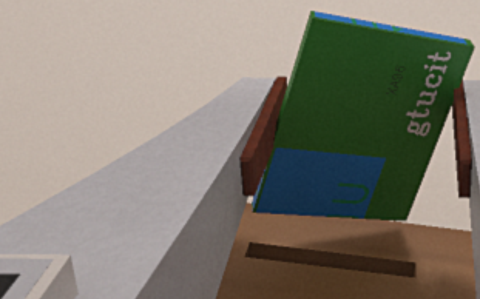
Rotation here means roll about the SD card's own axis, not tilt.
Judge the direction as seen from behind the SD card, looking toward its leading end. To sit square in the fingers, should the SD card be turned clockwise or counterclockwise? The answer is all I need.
clockwise

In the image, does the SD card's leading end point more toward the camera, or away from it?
away
